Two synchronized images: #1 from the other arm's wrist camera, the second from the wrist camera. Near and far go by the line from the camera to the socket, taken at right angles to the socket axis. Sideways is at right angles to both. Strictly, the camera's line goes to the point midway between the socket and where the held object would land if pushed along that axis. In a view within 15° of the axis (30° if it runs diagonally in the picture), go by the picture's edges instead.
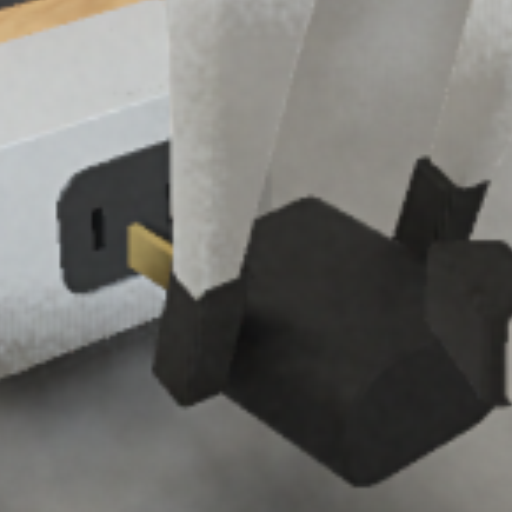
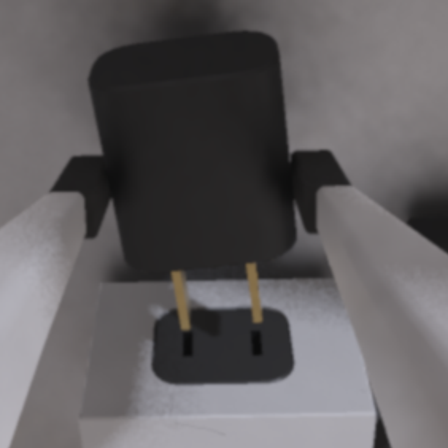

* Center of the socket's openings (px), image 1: [135, 215]
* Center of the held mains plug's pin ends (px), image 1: [166, 227]
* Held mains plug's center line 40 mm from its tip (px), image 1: [376, 359]
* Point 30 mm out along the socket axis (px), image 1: [262, 305]
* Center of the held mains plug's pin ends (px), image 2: [221, 316]
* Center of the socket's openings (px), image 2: [222, 343]
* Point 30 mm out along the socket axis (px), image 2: [219, 208]
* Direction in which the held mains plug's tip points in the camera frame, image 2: [0.13, 0.88, 0.45]
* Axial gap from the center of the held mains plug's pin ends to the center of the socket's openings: 8 mm
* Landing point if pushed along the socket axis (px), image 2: [222, 349]
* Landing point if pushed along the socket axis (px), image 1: [135, 205]

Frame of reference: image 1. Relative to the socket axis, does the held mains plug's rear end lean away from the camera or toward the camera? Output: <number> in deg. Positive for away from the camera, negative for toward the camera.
6

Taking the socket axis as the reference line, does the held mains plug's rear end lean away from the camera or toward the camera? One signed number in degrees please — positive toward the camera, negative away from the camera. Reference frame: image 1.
-6

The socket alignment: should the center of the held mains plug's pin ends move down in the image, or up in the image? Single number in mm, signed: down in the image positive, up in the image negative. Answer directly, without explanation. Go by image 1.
1

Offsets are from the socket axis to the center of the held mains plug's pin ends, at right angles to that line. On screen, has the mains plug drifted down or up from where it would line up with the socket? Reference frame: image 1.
Up

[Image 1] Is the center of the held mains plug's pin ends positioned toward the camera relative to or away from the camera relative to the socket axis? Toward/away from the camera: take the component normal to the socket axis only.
Toward
